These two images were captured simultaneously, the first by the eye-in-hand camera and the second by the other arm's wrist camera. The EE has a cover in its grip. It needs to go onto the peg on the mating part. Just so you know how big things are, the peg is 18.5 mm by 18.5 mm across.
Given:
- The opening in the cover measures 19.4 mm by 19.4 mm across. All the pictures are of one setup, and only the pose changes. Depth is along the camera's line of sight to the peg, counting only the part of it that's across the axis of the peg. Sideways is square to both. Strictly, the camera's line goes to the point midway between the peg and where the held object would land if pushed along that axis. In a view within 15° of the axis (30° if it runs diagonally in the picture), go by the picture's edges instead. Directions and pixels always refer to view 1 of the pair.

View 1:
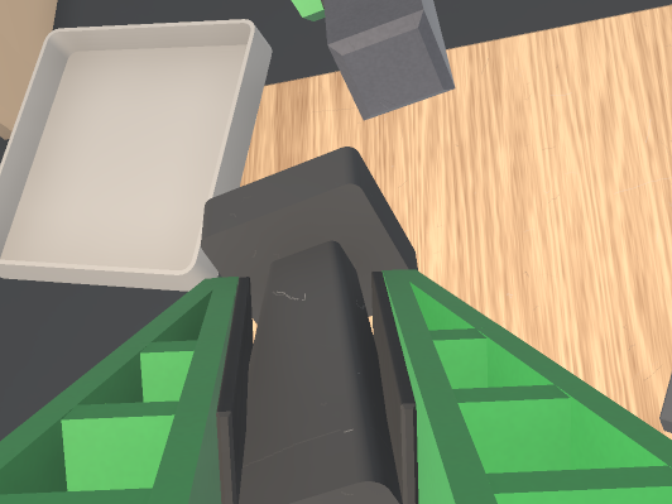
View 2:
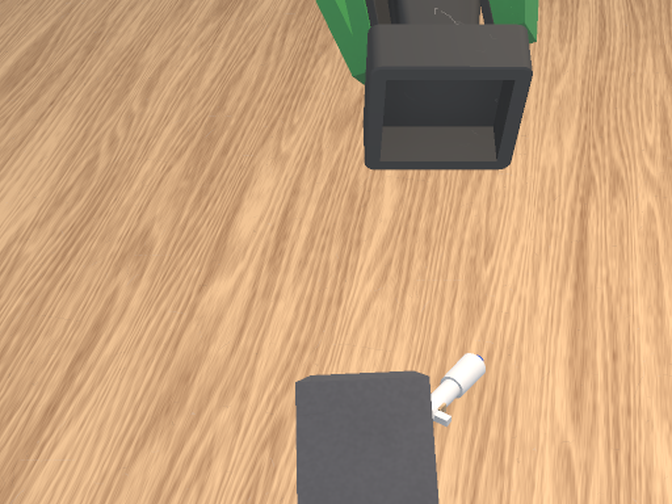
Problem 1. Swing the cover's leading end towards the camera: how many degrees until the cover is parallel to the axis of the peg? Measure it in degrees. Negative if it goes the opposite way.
0

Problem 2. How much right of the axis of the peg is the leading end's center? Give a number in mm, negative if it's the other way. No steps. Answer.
-16.0

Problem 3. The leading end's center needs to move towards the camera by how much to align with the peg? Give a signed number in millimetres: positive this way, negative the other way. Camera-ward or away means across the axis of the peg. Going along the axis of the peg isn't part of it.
-2.6

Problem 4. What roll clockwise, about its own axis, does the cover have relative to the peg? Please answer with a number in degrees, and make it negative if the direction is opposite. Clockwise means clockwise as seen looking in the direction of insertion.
-3

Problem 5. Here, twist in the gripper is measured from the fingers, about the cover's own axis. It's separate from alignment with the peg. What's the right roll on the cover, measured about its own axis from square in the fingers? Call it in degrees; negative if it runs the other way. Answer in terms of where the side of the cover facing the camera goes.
-24

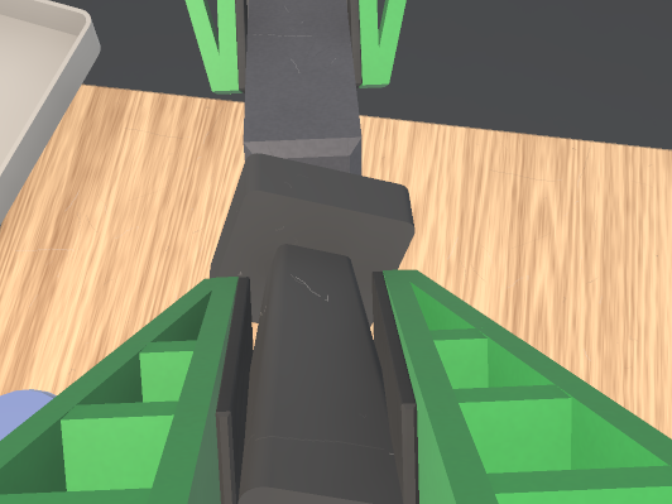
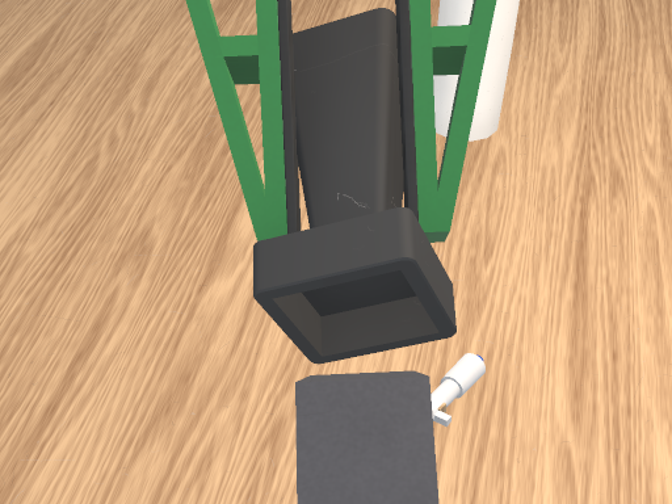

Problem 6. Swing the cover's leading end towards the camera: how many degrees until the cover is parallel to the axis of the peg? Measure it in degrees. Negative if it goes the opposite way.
0

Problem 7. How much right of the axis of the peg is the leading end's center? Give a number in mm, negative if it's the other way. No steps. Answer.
0.1

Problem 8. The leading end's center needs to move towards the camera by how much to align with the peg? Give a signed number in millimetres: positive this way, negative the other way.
-2.6

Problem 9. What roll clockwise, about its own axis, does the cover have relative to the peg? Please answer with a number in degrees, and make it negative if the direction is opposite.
19

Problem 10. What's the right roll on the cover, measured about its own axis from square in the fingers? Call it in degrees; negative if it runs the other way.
19

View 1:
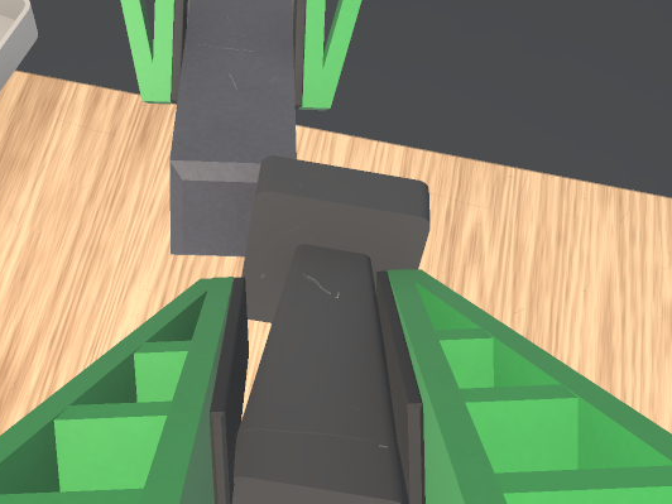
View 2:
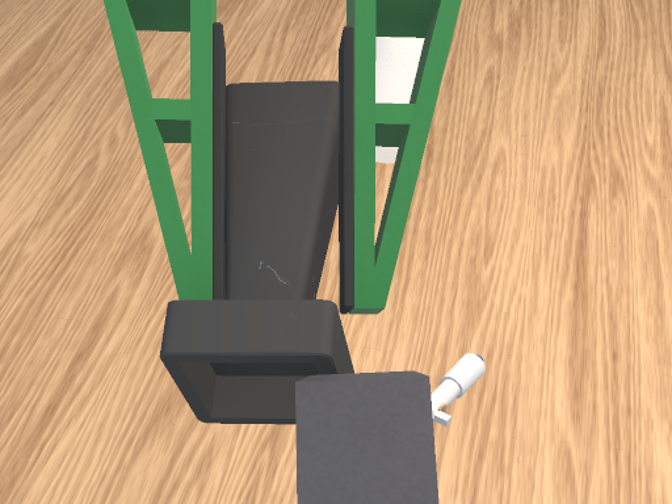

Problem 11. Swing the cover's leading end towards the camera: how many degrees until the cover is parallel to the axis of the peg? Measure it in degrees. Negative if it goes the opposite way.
2

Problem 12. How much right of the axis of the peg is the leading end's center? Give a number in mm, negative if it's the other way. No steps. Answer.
15.1

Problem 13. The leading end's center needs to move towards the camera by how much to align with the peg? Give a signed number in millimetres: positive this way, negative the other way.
1.3

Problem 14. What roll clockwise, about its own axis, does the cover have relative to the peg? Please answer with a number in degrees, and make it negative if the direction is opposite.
5

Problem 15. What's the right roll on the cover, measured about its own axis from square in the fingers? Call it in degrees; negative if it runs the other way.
11

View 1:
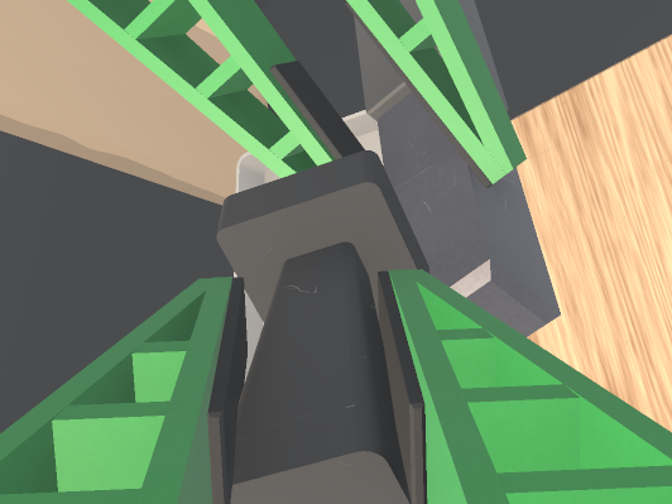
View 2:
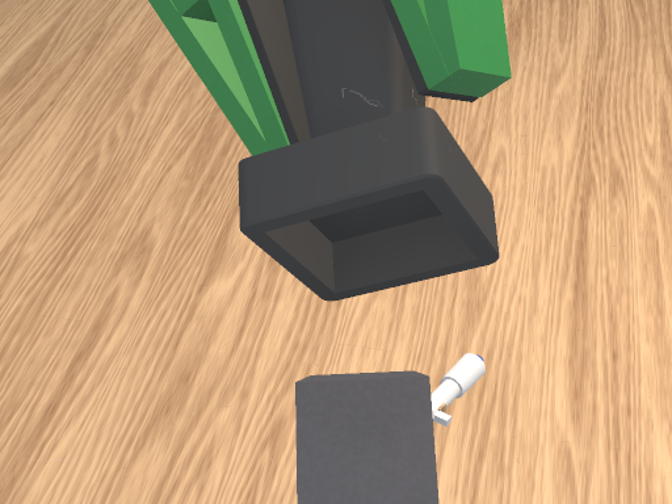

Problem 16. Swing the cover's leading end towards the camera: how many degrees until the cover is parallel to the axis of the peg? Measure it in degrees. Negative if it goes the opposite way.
6

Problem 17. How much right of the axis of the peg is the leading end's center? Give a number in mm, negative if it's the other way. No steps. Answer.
-22.3

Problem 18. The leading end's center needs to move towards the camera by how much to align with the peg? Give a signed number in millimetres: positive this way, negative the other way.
-26.7

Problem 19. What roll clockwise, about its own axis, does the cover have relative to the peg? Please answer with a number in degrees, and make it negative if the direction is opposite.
22

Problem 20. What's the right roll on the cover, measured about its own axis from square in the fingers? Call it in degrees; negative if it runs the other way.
-21

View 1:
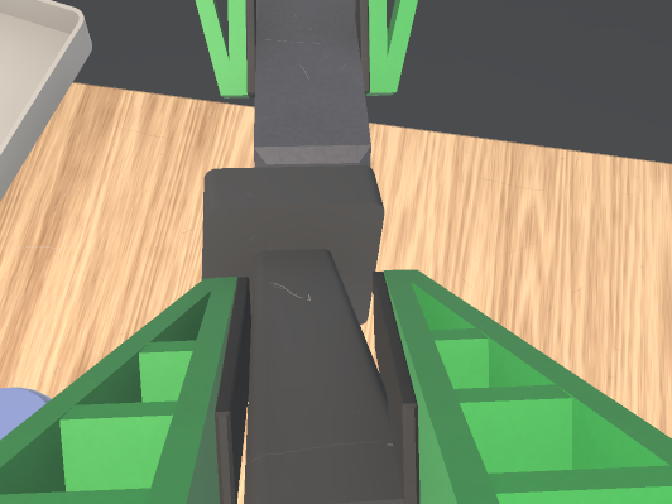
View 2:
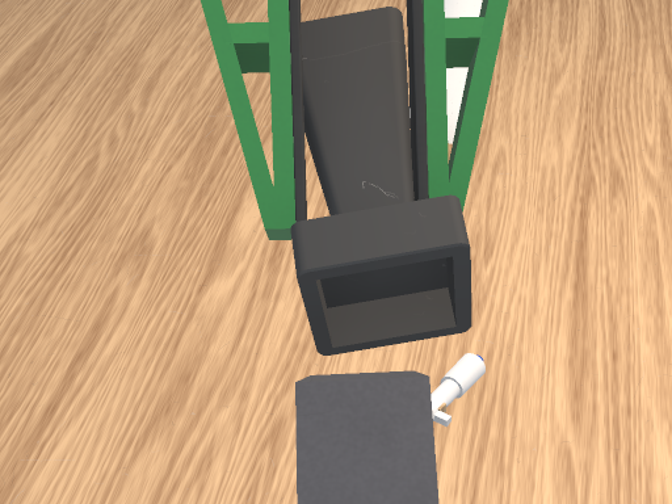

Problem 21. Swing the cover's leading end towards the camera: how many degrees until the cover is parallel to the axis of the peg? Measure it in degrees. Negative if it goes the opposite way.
-2

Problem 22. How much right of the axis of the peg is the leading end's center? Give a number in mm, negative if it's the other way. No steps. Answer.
-4.4

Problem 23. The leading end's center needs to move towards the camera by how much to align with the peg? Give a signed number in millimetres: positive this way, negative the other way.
-4.7

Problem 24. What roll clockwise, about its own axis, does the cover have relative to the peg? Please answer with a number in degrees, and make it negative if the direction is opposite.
4

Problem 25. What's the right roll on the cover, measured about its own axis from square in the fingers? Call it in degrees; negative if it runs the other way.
6

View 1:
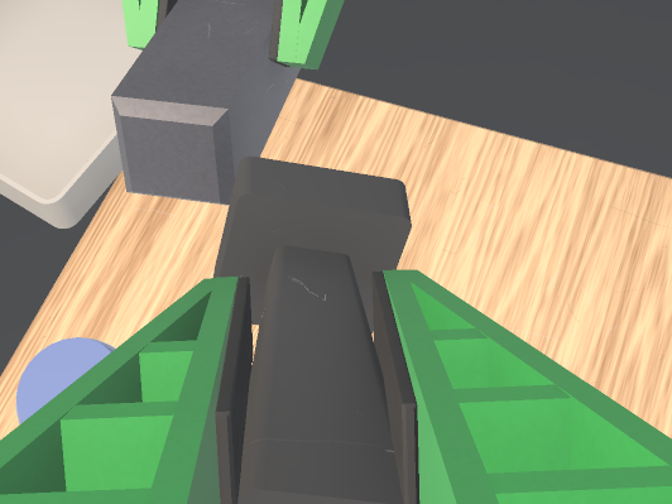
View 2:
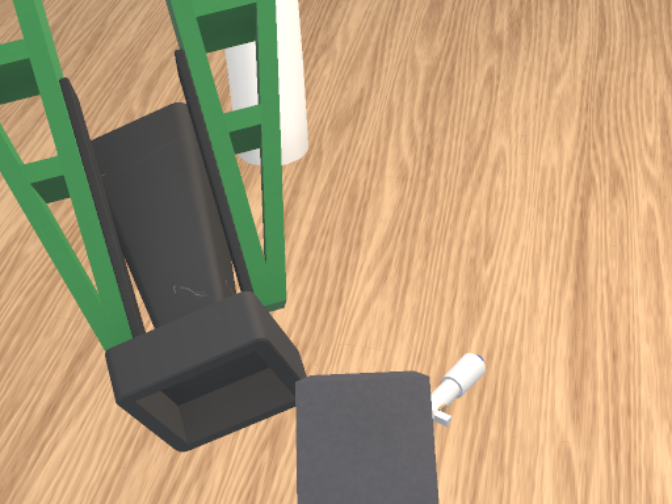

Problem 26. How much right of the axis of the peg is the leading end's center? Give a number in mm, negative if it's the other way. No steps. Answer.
23.0

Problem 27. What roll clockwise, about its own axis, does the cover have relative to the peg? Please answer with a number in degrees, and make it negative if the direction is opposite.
14

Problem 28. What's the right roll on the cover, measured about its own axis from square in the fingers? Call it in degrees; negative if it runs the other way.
14
